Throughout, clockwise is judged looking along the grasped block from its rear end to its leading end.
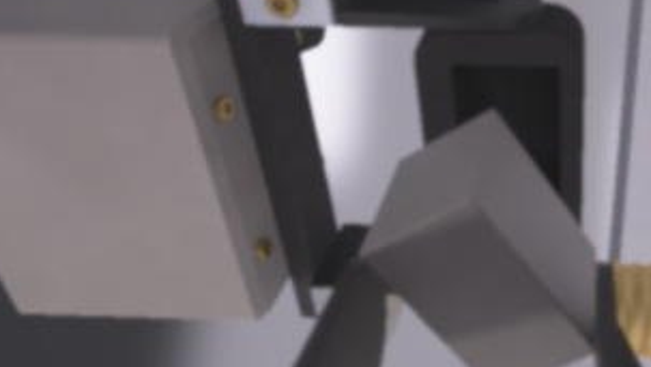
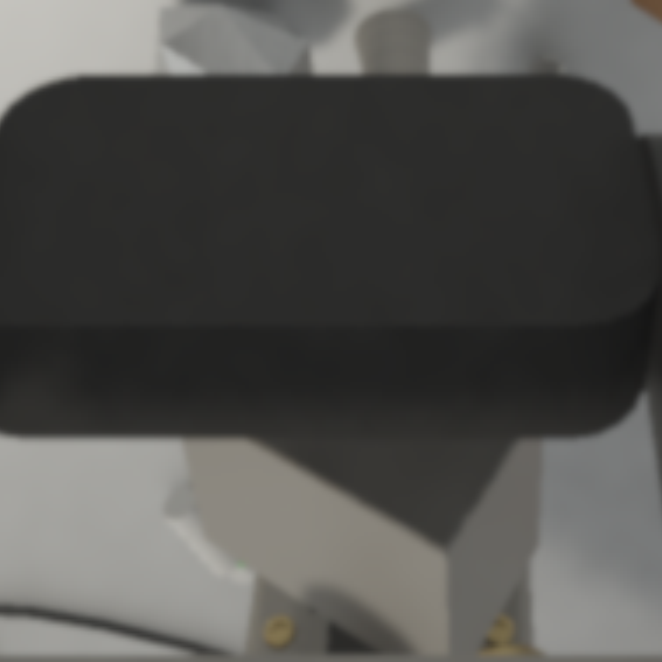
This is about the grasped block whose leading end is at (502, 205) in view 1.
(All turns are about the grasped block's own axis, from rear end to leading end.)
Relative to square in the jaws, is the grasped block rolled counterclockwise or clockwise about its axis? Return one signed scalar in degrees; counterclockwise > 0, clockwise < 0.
32
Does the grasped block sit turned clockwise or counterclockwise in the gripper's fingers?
Counterclockwise
